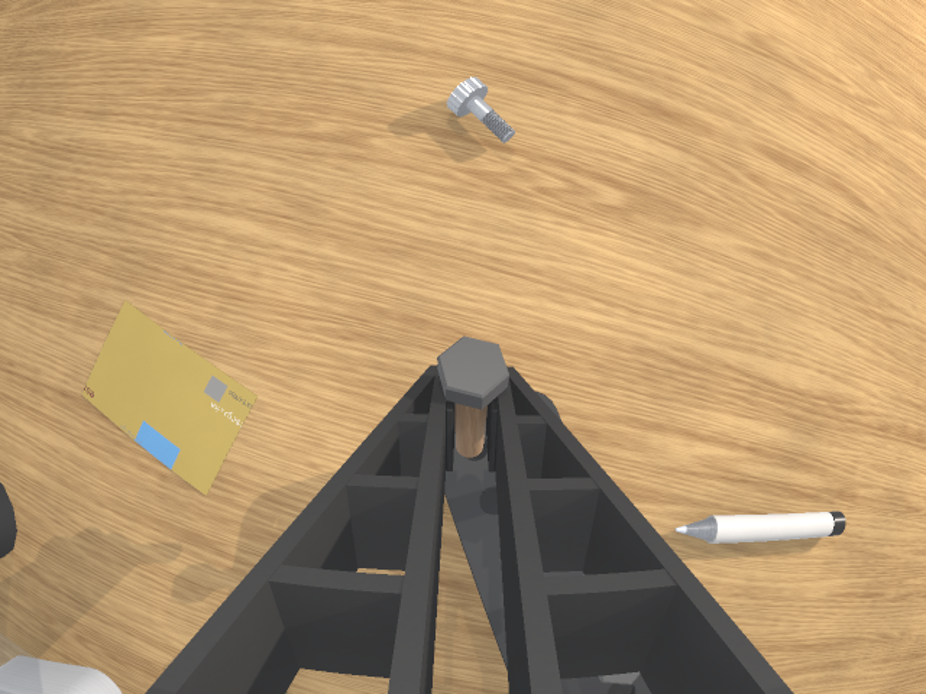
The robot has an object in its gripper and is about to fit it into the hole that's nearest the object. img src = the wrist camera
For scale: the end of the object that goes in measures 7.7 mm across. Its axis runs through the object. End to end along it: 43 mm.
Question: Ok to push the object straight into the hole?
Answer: No. Tilt the object's tail end 5° left and 10° toward the bottom of the picture, pivoting on its tip. Move the object 4.0 mm toward the top of the picture. Then slide it straight in.
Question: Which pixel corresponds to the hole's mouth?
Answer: (474, 447)
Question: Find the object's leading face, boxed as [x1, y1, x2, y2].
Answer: [455, 432, 483, 457]
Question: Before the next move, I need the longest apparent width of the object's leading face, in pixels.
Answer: 28
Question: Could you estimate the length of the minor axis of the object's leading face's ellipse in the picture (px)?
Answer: 25
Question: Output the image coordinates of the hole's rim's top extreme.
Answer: (474, 434)
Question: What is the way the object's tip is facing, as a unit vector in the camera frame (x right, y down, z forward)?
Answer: [0.00, 0.55, 0.84]
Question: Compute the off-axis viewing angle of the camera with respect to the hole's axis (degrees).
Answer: 12
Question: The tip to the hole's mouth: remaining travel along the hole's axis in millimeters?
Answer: Unclear when looking along the axis: probably 9 to 27 mm. A look from the side would help.
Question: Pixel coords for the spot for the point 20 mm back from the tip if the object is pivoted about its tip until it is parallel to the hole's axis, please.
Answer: (463, 427)
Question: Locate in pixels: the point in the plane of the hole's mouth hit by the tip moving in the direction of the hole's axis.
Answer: (474, 459)
